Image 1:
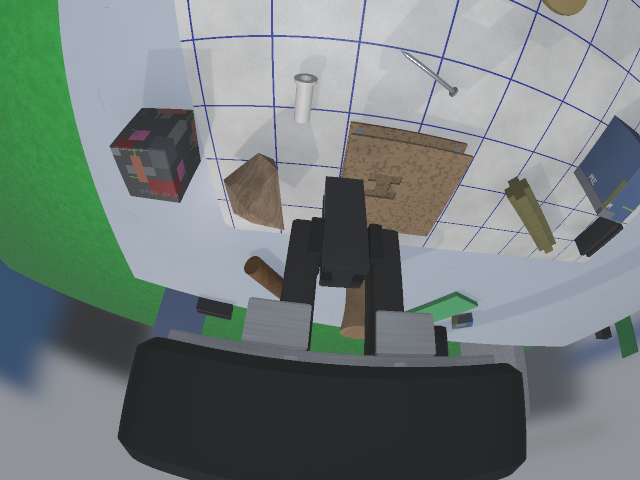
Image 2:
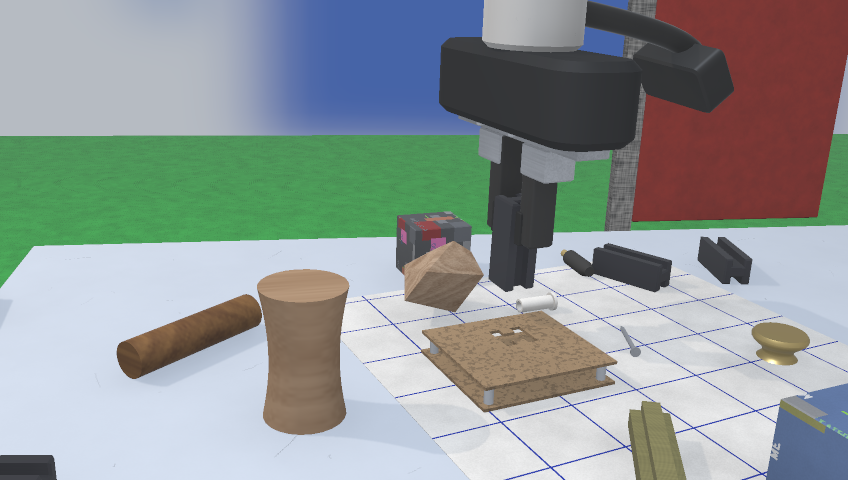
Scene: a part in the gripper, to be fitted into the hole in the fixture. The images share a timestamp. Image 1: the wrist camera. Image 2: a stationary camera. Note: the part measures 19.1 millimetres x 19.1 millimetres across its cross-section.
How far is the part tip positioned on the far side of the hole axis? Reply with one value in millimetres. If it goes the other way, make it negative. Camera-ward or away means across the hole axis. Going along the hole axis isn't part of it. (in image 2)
29
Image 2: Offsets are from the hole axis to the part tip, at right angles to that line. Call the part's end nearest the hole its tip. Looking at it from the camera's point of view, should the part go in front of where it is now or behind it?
front
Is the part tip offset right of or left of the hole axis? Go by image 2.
left
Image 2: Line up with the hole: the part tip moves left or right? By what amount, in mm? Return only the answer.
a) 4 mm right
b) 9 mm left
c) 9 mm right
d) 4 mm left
a
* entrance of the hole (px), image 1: [382, 186]
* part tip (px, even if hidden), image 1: [342, 189]
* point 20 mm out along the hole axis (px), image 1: [384, 211]
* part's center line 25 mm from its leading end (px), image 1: [342, 226]
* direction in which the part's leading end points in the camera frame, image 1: [0.04, -0.82, 0.57]
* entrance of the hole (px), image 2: [513, 336]
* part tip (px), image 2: [510, 284]
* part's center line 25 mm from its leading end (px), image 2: [514, 244]
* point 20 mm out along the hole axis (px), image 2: [515, 302]
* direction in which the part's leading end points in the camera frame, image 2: [-0.05, 0.94, 0.34]
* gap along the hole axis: 19 mm
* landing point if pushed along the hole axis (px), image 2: [508, 315]
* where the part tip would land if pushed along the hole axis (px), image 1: [342, 165]
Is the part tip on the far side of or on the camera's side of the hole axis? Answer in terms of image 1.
camera's side
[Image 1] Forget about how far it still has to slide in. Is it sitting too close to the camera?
Yes
